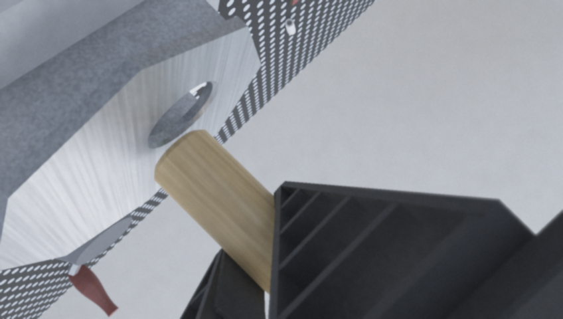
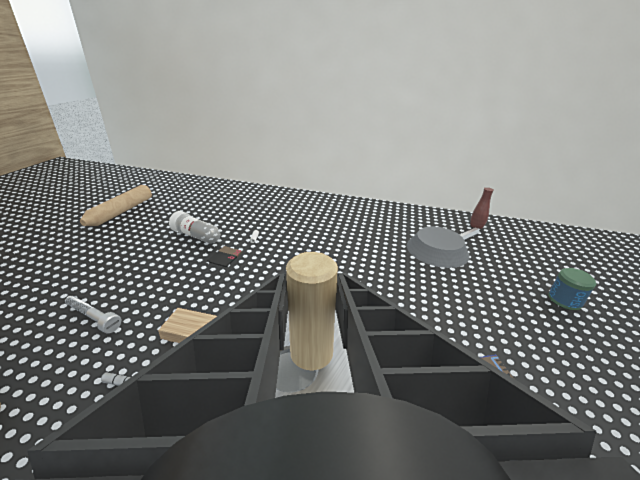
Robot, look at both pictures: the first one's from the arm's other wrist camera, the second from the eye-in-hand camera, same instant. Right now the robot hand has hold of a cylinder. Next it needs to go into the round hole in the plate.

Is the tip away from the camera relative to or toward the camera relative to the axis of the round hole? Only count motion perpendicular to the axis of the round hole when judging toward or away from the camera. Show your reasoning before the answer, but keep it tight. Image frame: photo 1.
Photo 1: tip at (176, 151), round hole at (183, 115)
Photo 2: tip at (311, 354), round hole at (291, 367)
Let g be the gap along the axis, d the offset away from photo 1's camera, and s the offset to the right in photo 1
s ≈ -9.3 mm
In photo 1 it looks 6.6 mm out along the axis: 0.96 g + 0.29 d + 0.01 s = 6.6
In photo 2 it looks 5.9 mm out along the axis: 0.61 g + 0.76 d + 0.24 s = 5.9
Solving: g = 4.9 mm, d = 6.7 mm
So: Away

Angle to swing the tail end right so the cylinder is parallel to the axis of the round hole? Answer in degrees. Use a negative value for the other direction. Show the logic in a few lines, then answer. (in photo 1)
Tip at (176, 151)
30 mm back along its center line: (244, 217)
If it were straight, that would be at (242, 219)
The difference has a component of 2.8 px right
At about 3.25 px/mm, that's 2.8 / 3.25 = 0.9 mm
Its tail end leans asin(0.9 / 30) = 2° that way, so its tip points left
So: -2
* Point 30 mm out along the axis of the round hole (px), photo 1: (251, 185)
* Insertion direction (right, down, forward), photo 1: [-0.70, -0.71, 0.10]
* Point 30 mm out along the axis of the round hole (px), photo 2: (291, 326)
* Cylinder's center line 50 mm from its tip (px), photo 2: (311, 279)
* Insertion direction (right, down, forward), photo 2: [-0.04, 0.85, 0.52]
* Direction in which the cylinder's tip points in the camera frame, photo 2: [-0.01, 0.85, 0.52]
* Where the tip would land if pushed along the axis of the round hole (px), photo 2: (311, 360)
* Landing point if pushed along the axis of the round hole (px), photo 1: (166, 140)
